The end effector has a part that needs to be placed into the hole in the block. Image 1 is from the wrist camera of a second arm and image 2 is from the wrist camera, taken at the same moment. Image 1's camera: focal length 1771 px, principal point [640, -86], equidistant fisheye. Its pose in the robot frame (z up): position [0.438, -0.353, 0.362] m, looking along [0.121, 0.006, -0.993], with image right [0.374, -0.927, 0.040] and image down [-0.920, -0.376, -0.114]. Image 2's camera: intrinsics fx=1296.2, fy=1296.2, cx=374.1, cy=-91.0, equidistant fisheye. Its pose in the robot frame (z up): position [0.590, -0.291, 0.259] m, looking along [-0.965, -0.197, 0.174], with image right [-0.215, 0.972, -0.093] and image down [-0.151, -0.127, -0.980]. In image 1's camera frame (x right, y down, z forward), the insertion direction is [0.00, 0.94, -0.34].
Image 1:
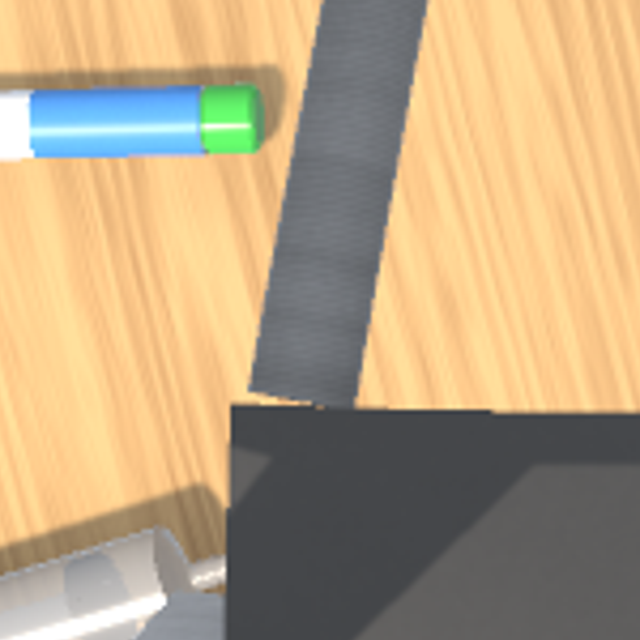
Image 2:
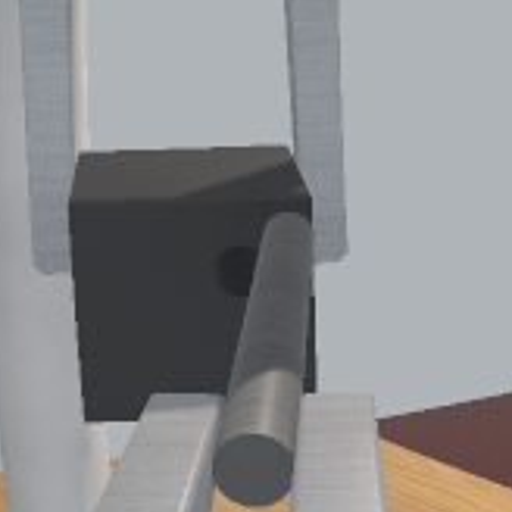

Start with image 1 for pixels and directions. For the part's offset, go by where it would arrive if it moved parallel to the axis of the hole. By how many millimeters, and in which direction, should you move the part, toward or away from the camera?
4 mm away from the camera

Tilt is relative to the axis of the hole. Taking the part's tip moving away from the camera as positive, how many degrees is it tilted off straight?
3°

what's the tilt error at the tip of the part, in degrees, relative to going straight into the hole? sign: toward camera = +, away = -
-3°

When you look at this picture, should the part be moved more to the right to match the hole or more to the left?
right

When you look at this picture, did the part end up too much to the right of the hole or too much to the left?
left

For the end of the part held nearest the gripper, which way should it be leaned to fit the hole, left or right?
left

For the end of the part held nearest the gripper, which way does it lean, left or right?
right

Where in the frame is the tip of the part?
[301, 401]

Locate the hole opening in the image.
[415, 419]

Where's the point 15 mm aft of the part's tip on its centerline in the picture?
[340, 181]

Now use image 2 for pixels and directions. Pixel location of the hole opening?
[240, 271]

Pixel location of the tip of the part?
[289, 236]

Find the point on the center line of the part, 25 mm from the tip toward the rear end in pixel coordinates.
[280, 290]

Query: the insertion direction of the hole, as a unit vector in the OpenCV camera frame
[-0.17, -0.05, 0.98]

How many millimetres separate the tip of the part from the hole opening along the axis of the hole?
1 mm

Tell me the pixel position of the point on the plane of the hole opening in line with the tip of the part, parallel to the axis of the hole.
[288, 235]

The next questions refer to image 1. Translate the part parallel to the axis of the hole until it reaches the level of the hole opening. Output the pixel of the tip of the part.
[300, 411]

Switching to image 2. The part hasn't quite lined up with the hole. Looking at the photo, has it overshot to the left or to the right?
It has overshot to the right.

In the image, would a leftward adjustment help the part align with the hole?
Yes
